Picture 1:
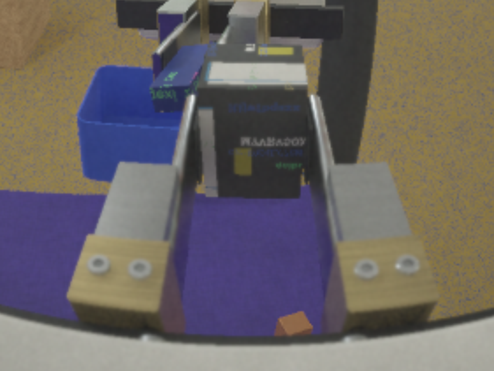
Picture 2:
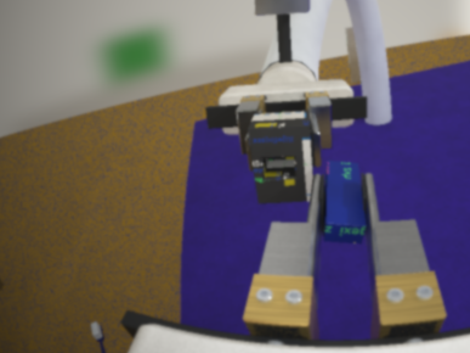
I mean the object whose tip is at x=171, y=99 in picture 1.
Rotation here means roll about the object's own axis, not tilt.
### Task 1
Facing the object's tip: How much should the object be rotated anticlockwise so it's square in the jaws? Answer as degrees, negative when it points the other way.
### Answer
-8

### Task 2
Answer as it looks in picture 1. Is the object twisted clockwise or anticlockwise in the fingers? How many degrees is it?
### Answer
8° anticlockwise
